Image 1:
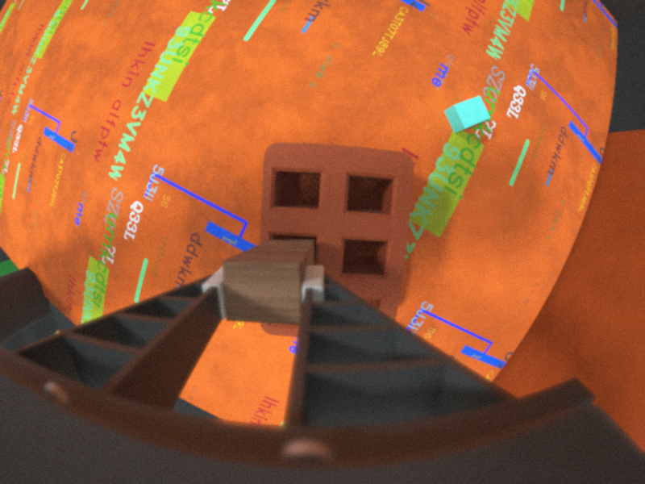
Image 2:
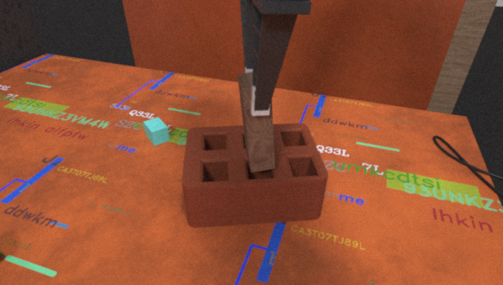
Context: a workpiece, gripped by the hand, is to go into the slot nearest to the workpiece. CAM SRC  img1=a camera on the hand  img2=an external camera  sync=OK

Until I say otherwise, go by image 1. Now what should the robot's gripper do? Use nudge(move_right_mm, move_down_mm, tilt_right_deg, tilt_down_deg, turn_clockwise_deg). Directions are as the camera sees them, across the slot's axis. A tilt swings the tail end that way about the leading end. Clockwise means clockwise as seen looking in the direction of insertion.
nudge(0.2, -0.4, 1, 5, 4)

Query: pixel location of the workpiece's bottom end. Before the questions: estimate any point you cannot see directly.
(292, 257)

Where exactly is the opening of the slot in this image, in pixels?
(293, 253)

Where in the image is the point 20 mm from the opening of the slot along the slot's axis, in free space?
(289, 262)

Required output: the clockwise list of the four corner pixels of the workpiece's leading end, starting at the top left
(271, 240), (312, 240), (313, 273), (271, 272)

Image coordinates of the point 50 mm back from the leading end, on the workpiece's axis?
(275, 276)

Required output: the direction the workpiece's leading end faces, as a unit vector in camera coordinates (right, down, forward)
[0.02, -0.10, 0.99]

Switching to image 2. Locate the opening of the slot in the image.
(259, 167)

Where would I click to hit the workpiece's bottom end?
(260, 161)

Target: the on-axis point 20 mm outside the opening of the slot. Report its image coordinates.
(260, 147)

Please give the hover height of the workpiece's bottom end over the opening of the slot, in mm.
6 mm

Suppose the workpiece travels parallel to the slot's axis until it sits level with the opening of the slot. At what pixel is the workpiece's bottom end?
(260, 167)

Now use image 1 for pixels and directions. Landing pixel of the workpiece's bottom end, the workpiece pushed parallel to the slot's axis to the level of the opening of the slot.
(293, 254)

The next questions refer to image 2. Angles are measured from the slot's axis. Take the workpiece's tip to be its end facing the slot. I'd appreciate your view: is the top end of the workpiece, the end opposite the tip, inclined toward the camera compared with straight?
Yes
